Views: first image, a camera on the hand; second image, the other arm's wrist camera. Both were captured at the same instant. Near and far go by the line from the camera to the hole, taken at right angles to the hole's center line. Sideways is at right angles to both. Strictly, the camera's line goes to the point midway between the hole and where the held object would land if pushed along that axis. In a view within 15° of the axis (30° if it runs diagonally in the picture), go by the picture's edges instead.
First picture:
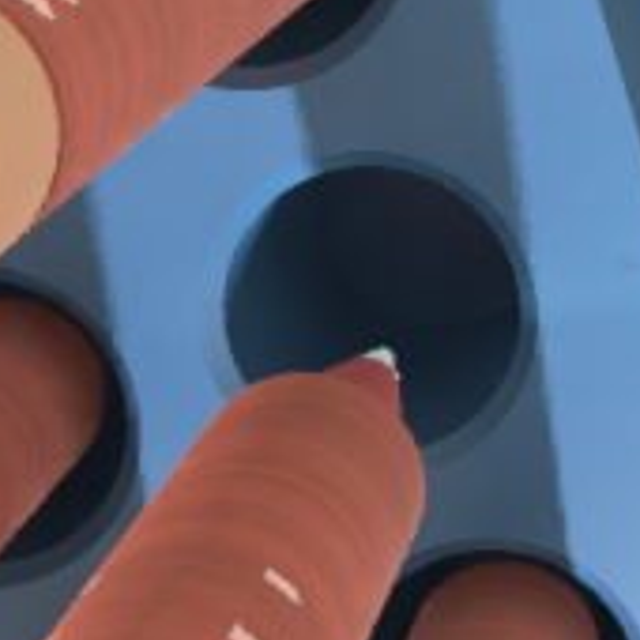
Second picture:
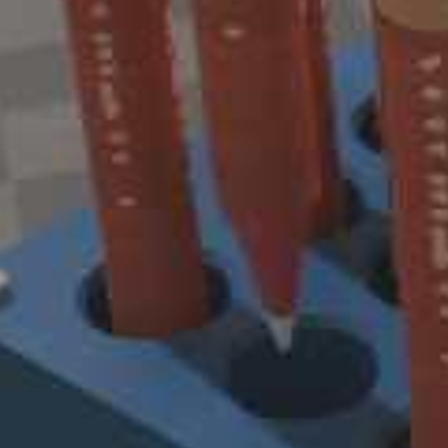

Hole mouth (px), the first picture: [368, 317]
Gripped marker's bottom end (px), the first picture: [383, 358]
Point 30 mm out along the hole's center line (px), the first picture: [260, 487]
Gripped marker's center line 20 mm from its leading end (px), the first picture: [316, 471]
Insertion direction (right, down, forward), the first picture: [0.00, -0.13, 0.99]
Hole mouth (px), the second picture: [303, 364]
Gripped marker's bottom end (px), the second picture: [284, 347]
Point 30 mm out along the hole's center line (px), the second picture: [280, 155]
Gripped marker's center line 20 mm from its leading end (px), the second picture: [269, 209]
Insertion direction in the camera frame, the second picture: [0.06, 0.87, 0.50]
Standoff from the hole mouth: 2 mm
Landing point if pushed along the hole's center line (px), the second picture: [286, 360]
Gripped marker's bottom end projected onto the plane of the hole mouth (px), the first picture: [389, 348]

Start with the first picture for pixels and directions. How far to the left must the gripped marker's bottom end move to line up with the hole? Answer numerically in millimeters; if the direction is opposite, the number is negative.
2

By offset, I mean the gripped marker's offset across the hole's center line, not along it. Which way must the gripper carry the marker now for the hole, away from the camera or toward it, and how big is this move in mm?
Toward the camera, 1 mm.

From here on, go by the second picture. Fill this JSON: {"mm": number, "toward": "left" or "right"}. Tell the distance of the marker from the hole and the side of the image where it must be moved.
{"mm": 2, "toward": "right"}
